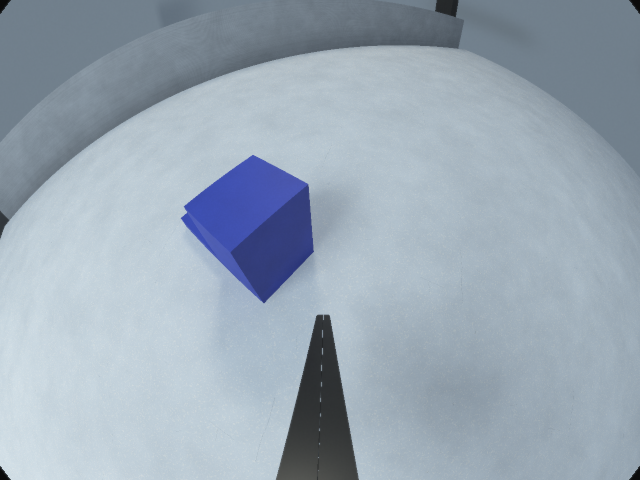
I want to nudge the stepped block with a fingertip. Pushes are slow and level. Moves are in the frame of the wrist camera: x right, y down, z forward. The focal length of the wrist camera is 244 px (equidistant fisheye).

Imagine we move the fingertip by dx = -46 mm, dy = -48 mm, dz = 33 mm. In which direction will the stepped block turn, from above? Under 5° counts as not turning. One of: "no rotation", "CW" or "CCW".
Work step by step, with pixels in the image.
The push goes from (323, 317) to (247, 222).
In the image, it goes mostly up.
The center of mass is at (248, 229). Projected to the push's height, it's at (245, 220).
The push's line passes through the center of mass.
Pushing up, through the center of mass, slides it with almost no turn.
Answer: no rotation
